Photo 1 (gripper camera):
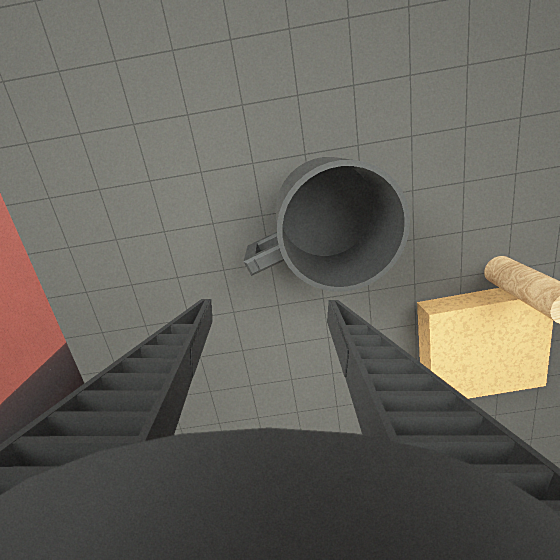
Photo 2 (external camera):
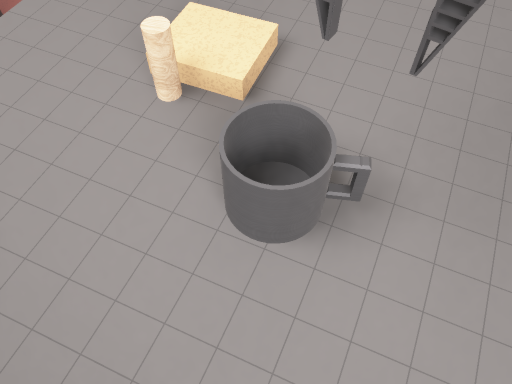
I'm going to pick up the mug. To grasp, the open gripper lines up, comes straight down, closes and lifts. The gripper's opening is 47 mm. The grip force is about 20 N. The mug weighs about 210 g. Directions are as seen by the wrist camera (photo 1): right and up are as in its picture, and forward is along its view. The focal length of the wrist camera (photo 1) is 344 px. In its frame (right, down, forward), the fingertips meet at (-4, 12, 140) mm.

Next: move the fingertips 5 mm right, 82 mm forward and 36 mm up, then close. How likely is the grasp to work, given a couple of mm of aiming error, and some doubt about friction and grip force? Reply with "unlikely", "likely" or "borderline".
borderline
